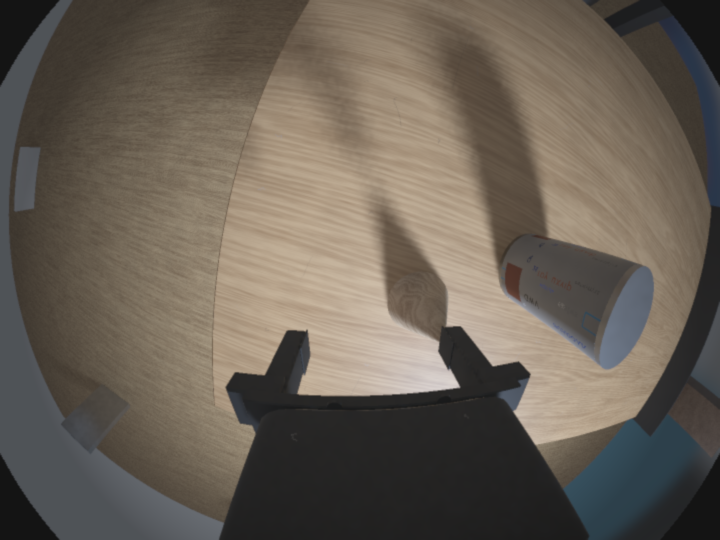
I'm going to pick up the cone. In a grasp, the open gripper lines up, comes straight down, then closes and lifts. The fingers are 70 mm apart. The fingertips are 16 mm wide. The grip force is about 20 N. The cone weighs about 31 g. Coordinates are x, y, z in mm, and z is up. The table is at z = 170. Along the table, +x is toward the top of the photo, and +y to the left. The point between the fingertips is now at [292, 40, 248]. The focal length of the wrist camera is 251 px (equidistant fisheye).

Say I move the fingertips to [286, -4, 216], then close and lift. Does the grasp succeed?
Yes

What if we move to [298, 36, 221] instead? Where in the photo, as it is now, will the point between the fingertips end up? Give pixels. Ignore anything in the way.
[378, 311]

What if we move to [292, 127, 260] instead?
[212, 347]

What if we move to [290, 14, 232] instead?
[416, 330]

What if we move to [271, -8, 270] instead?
[467, 391]
